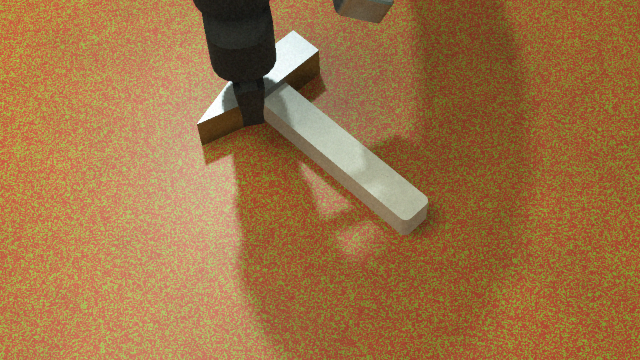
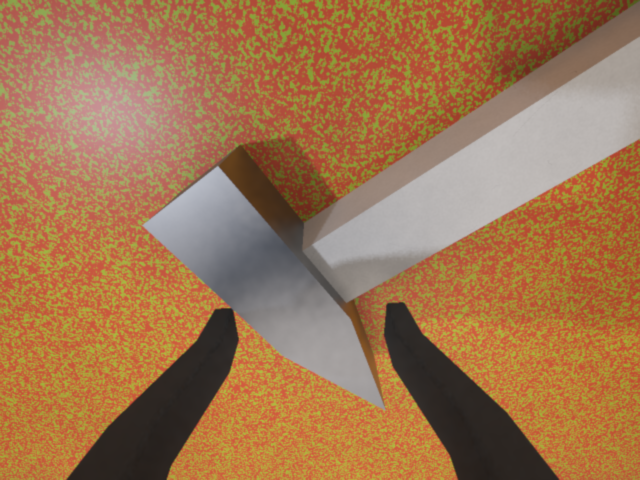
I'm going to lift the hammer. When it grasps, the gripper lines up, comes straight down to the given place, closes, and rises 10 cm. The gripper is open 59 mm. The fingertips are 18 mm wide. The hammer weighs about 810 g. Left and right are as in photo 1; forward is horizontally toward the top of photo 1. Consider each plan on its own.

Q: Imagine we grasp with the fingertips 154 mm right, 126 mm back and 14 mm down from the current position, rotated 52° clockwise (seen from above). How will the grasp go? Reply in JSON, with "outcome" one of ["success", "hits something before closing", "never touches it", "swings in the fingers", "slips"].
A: {"outcome": "never touches it"}

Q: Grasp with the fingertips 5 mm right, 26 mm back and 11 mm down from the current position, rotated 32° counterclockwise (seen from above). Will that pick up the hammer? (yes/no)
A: no
